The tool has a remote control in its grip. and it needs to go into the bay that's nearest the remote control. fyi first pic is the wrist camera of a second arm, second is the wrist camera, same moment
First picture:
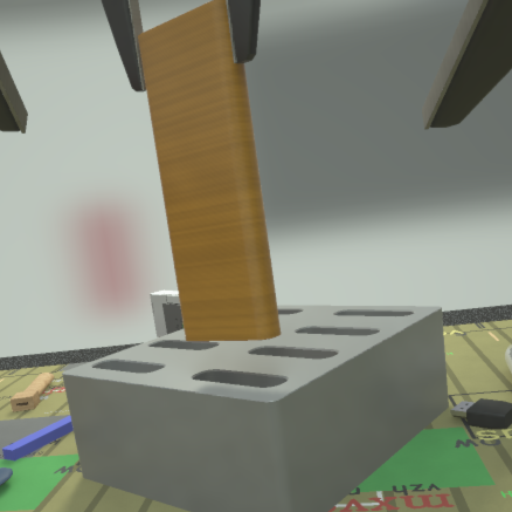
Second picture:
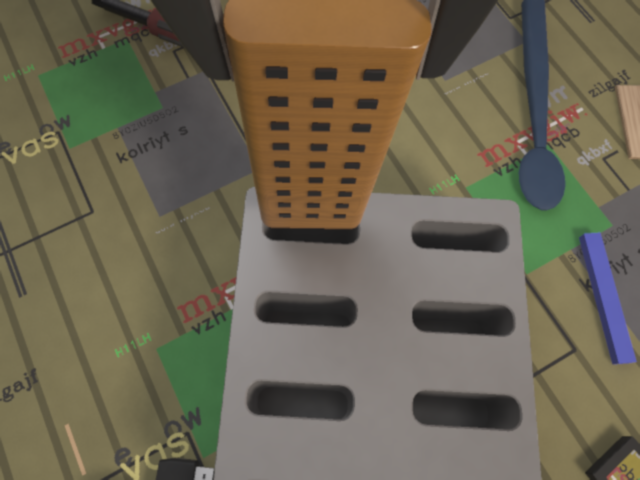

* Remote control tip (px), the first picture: [231, 337]
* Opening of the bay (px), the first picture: [237, 377]
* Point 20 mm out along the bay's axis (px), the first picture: [231, 330]
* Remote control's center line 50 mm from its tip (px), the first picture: [213, 213]
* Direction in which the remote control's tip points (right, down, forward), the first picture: [0.15, 0.98, 0.14]
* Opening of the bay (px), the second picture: [311, 227]
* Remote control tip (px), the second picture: [311, 214]
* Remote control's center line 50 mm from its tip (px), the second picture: [315, 165]
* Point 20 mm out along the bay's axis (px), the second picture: [310, 211]
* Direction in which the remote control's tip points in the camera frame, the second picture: [-0.05, 0.29, 0.96]
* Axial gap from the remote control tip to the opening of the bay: 17.1 mm
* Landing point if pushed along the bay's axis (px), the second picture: [311, 227]
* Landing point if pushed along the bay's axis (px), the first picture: [237, 377]
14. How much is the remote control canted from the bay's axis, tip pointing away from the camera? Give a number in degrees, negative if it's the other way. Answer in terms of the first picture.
-4
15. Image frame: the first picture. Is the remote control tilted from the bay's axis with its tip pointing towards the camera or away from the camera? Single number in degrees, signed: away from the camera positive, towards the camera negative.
-4
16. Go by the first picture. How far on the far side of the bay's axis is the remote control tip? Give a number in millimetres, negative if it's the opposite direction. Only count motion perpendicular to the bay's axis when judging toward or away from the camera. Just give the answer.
+0.2
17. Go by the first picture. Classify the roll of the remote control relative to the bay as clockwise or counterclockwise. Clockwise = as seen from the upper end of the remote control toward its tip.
Counterclockwise
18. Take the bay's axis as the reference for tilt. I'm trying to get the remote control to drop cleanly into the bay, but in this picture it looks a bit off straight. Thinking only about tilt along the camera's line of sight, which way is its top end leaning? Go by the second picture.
Toward the camera
